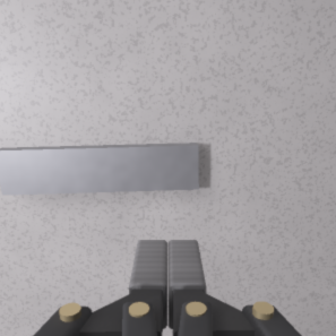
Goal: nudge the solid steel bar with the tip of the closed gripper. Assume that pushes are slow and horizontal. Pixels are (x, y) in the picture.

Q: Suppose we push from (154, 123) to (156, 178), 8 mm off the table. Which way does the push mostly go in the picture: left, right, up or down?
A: down

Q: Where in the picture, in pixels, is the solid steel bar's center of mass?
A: (100, 168)

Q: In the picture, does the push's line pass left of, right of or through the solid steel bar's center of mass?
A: Right of it

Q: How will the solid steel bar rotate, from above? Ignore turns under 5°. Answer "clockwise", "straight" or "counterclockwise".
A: clockwise
